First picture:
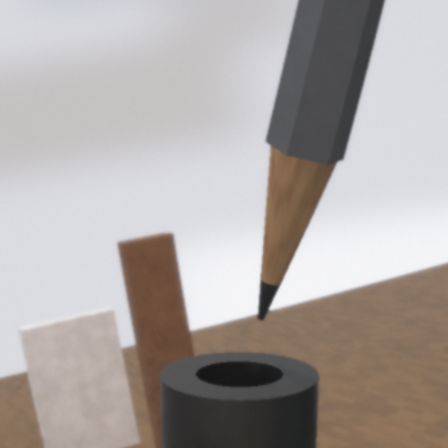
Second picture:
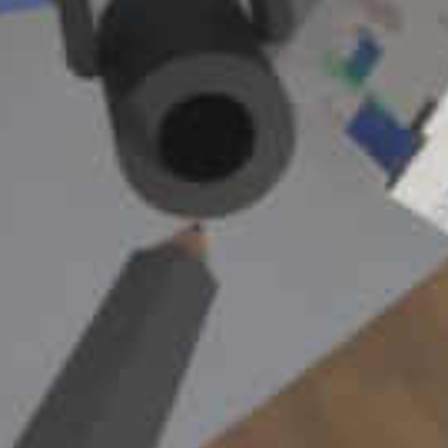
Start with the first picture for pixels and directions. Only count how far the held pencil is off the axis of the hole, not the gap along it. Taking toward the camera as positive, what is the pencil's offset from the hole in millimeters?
-7.9 mm

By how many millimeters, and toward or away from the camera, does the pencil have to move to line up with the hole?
7.9 mm toward the camera.

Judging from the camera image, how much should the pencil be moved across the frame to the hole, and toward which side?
2.7 mm toward the left

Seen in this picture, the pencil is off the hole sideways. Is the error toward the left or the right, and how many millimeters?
Toward the right, 2.7 mm

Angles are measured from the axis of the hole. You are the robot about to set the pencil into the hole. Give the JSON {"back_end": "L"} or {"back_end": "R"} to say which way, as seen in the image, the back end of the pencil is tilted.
{"back_end": "R"}

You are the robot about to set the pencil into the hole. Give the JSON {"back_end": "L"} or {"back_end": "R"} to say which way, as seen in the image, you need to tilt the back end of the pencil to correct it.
{"back_end": "L"}

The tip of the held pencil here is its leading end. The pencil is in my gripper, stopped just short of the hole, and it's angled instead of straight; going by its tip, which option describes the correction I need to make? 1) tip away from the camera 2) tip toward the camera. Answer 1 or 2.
2

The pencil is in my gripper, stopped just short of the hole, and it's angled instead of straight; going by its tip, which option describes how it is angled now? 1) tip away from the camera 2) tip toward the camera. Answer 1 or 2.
1

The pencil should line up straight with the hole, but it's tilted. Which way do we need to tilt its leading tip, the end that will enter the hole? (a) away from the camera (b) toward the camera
b
